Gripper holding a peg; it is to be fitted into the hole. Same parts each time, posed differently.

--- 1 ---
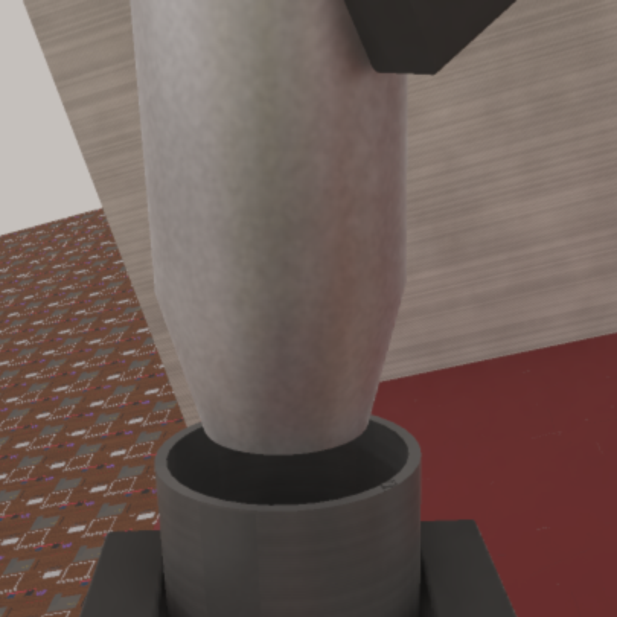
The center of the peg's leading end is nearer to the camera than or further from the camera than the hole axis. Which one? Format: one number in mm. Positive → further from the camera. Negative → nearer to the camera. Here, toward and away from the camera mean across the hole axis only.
0.0
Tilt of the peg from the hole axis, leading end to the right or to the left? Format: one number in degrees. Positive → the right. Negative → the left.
0
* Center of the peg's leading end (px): (286,422)
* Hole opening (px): (287,452)

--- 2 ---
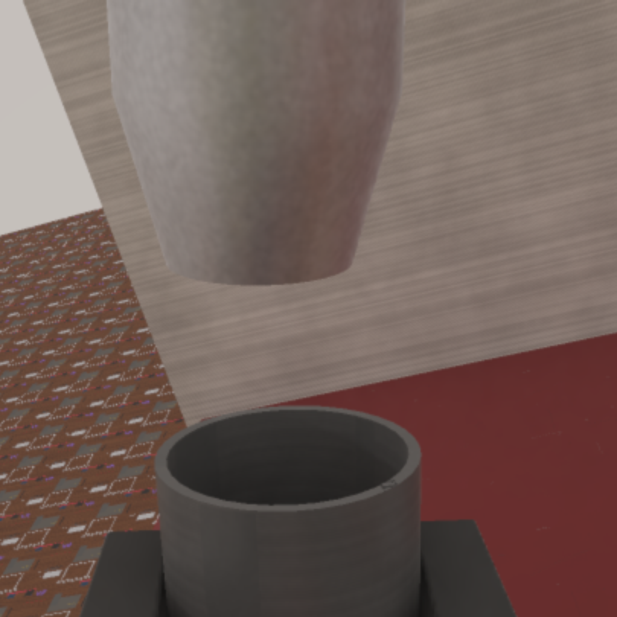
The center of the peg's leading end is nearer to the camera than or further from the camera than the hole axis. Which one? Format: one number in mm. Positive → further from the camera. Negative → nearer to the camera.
-7.1
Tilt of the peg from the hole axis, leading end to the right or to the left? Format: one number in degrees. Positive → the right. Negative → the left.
-2
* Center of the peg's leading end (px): (259,260)
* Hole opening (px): (287,452)

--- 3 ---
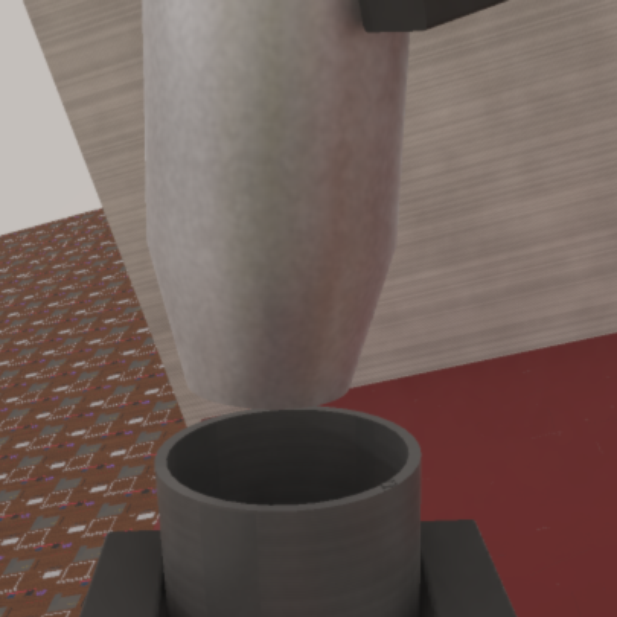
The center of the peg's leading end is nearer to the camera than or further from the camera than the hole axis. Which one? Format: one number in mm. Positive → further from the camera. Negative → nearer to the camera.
2.0
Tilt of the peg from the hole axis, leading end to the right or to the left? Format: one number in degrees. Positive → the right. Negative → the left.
-4
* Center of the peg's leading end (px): (268,382)
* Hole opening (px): (287,452)

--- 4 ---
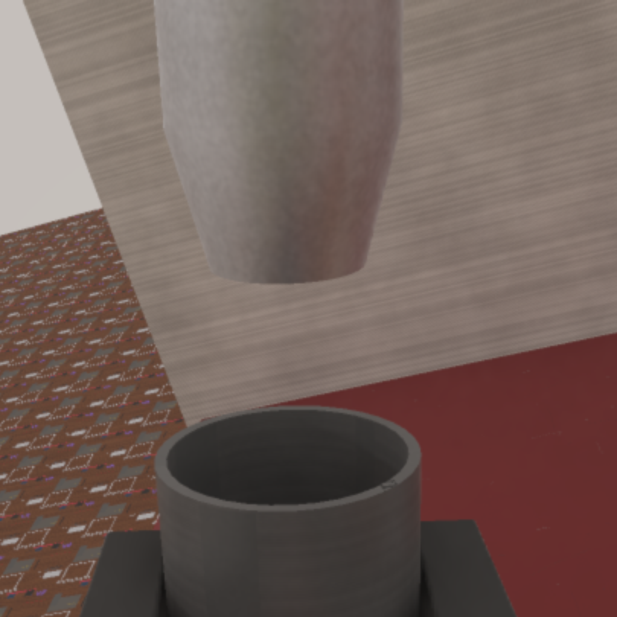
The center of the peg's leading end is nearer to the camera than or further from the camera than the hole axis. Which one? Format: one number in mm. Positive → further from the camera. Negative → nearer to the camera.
11.7
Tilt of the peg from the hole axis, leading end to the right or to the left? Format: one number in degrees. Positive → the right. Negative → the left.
0
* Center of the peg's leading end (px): (287,264)
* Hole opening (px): (287,452)

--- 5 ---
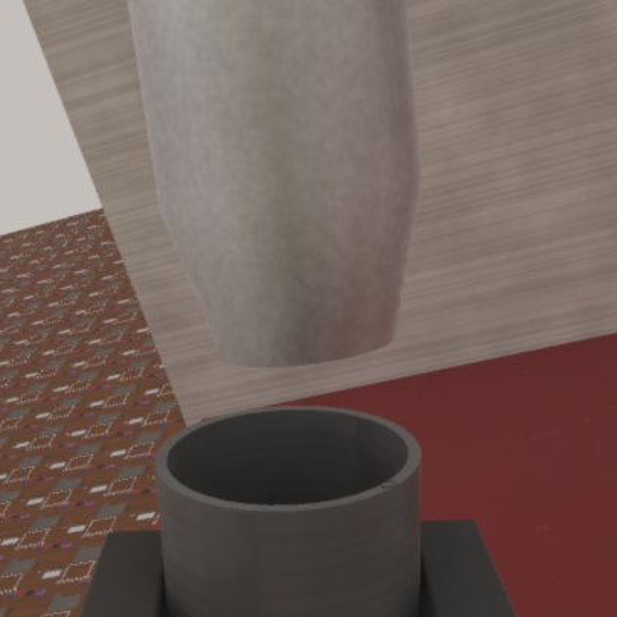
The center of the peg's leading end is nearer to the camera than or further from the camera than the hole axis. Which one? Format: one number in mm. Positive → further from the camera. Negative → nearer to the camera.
-3.2
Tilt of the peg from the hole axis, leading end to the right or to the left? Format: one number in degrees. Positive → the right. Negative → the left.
5
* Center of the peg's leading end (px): (308,345)
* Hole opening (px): (287,452)

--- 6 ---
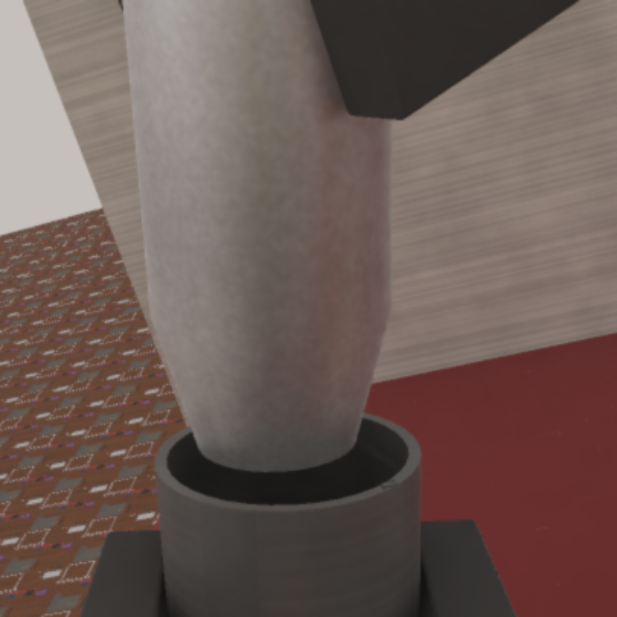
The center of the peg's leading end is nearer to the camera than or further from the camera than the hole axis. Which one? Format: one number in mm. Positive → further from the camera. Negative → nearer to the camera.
3.3
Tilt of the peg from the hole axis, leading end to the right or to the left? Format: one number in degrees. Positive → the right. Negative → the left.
0
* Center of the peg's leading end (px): (277,439)
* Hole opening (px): (287,452)

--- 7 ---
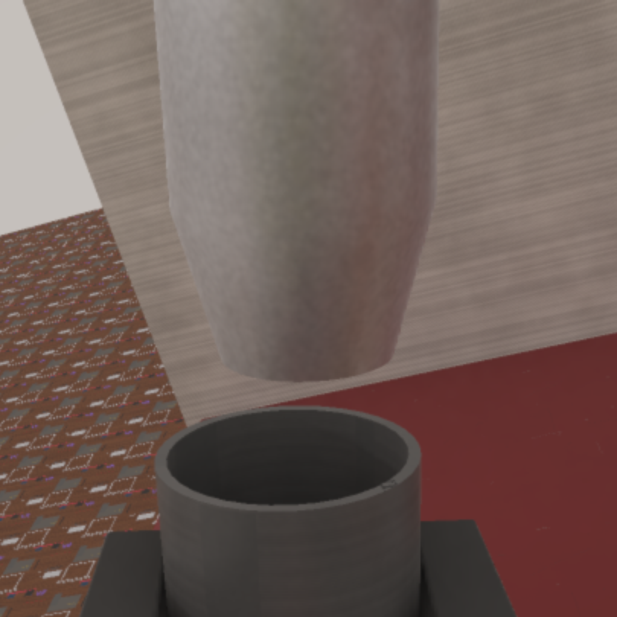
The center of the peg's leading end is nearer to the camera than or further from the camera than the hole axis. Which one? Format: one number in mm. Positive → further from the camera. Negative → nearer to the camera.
-3.0
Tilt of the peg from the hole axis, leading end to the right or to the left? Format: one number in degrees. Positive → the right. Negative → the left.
0
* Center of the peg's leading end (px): (307,353)
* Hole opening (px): (287,452)

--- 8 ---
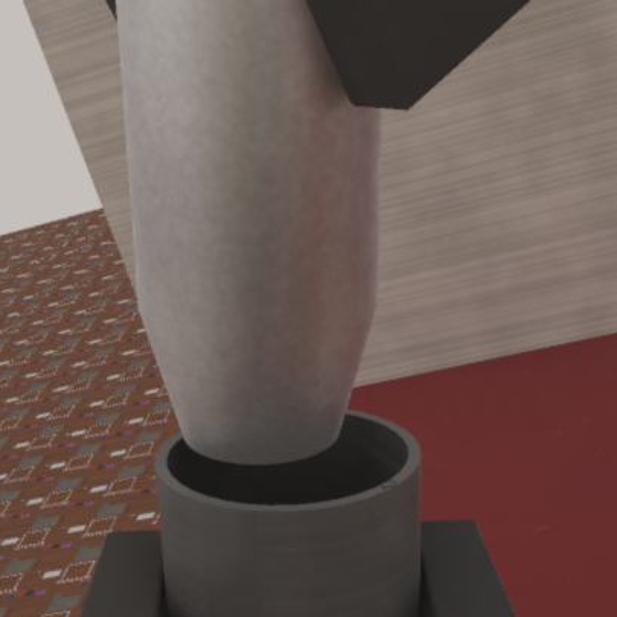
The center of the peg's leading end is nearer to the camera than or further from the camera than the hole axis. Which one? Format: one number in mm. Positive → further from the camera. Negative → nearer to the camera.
5.1
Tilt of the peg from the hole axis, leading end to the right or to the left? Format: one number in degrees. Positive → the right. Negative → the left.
-1
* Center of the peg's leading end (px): (261,431)
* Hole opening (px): (287,452)
